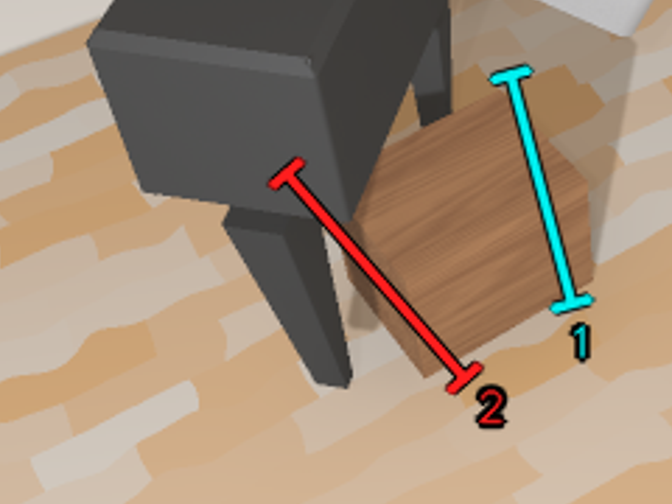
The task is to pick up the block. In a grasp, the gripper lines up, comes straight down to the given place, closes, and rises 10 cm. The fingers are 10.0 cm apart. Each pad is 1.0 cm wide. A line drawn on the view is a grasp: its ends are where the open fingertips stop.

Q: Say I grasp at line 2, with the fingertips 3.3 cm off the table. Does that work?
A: Yes
